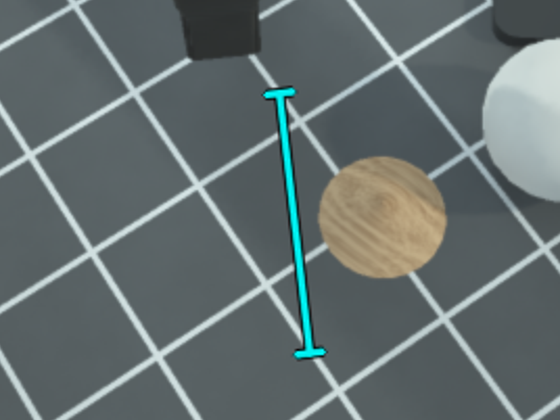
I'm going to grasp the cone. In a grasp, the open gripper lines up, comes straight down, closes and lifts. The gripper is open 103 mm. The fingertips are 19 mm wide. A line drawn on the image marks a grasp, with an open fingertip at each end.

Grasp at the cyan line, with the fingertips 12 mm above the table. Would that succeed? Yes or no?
No
